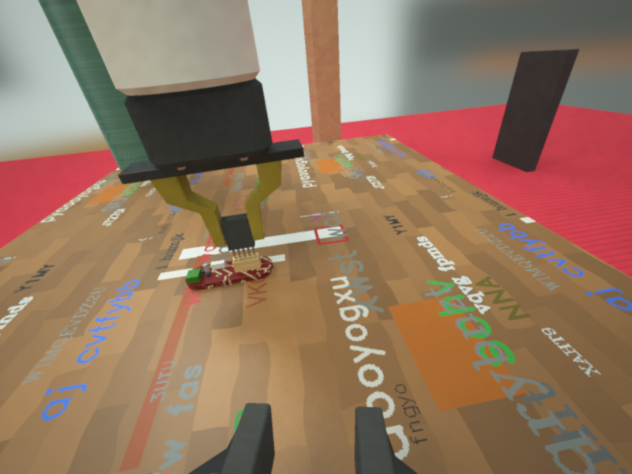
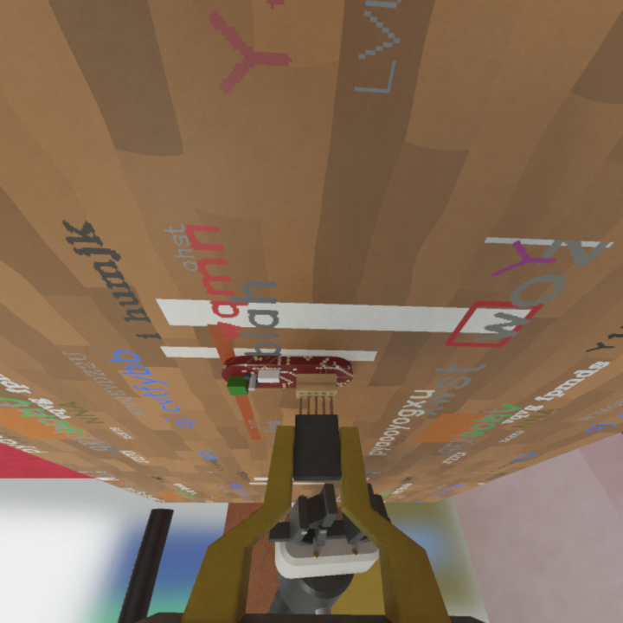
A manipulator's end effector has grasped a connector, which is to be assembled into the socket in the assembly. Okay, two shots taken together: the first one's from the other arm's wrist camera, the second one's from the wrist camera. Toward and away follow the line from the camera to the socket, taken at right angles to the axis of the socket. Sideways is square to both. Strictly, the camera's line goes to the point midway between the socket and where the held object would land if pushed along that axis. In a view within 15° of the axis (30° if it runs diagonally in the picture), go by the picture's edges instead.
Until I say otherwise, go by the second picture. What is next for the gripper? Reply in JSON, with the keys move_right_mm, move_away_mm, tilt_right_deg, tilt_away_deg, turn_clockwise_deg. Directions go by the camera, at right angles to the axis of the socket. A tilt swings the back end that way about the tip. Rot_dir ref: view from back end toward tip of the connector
{"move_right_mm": 0.2, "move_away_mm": 0.0, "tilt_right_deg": 0, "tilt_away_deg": 0, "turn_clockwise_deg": 0}
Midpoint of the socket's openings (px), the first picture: (245, 257)
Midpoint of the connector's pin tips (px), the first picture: (244, 254)
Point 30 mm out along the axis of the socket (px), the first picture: (236, 222)
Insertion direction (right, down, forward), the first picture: [0.08, 0.84, 0.54]
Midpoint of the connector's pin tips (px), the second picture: (316, 400)
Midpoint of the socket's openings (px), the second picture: (316, 395)
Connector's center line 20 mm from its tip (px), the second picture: (316, 446)
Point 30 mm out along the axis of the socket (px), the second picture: (317, 467)
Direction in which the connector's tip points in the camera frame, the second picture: [-0.01, -0.74, 0.67]
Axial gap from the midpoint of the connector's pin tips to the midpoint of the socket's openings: 2.3 mm
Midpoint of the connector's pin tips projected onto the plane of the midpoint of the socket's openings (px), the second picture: (316, 395)
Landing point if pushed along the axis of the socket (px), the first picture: (245, 257)
